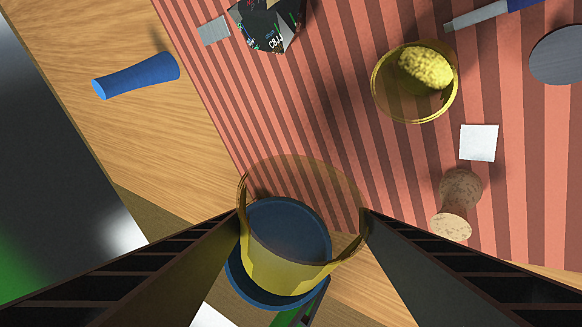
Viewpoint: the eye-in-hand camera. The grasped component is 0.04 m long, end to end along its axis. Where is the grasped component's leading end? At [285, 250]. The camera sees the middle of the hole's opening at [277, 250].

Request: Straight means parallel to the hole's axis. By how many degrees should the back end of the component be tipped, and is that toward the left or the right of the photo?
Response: 14.2°, toward the left.

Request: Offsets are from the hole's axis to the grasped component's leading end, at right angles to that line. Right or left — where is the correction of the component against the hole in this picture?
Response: Left

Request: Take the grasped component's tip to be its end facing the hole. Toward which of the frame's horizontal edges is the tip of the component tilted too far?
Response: Toward the bottom edge

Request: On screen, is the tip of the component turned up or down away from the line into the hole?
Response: down

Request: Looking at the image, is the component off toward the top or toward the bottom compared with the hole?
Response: It's off toward the top of the image.

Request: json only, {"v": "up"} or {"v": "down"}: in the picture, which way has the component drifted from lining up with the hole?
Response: {"v": "up"}

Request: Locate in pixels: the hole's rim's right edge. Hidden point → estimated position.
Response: [327, 250]

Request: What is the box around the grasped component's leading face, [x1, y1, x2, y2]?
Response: [240, 214, 326, 296]

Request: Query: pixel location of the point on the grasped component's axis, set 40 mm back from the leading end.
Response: [305, 200]

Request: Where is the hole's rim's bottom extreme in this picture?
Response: [276, 306]

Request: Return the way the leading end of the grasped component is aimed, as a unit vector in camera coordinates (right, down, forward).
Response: [-0.22, 0.72, 0.66]

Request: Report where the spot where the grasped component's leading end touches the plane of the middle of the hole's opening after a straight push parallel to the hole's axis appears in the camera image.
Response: [286, 249]

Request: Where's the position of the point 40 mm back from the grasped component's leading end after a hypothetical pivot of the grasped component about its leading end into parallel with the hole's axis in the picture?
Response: [279, 255]
